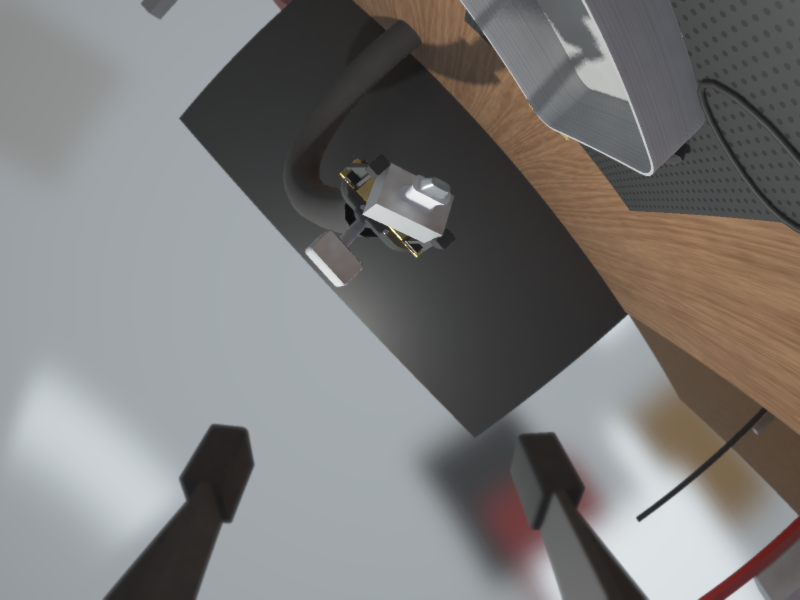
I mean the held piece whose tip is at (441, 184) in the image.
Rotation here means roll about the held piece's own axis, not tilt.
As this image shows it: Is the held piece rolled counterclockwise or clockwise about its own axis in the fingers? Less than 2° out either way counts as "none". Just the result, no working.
Counterclockwise
